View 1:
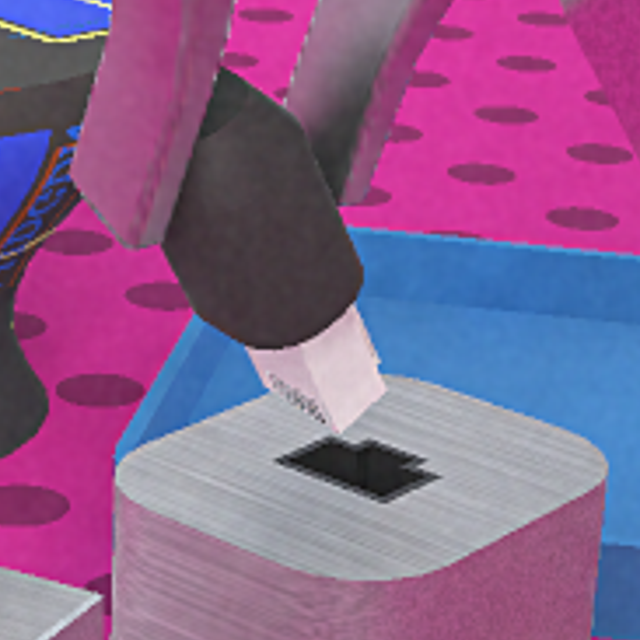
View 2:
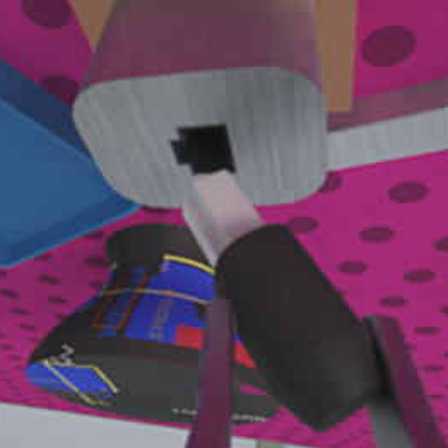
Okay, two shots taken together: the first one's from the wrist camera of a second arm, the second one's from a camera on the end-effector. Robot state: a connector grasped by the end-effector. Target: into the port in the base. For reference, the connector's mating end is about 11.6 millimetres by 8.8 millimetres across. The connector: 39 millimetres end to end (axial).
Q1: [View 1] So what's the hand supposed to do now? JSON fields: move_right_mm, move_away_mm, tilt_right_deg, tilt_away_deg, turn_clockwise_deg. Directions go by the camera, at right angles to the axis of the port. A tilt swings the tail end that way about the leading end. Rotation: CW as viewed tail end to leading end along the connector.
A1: {"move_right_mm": 3.5, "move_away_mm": -2.8, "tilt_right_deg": 20, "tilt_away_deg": 26, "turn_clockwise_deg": -12}

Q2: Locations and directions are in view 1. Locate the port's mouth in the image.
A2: x=356, y=469

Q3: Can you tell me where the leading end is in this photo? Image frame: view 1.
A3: x=326, y=390

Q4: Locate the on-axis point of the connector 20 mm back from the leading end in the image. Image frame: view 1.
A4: x=260, y=251

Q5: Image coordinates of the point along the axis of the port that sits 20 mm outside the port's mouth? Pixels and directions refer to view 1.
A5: x=368, y=279

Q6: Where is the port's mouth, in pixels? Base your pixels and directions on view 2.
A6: x=208, y=151

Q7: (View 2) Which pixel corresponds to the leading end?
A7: x=208, y=195

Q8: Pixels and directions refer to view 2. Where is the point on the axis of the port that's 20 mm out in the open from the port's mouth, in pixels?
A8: x=197, y=246

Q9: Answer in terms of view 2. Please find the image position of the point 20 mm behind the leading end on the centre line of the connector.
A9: x=266, y=284

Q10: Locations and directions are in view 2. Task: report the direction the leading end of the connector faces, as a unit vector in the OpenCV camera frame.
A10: [-0.42, -0.61, 0.67]

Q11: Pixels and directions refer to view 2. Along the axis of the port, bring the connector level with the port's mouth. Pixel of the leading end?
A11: x=211, y=165

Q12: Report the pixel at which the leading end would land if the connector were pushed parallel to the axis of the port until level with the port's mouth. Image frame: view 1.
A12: x=322, y=455

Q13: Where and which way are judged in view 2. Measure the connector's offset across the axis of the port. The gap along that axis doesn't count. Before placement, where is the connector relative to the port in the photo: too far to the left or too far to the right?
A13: It's too far to the right.

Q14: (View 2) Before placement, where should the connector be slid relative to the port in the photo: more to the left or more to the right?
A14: It should be slid more to the left.

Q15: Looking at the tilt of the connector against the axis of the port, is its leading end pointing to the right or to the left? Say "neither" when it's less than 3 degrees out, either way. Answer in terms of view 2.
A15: Left

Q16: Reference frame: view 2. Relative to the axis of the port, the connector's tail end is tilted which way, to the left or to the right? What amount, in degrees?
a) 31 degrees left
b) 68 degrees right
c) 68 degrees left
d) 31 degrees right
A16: d
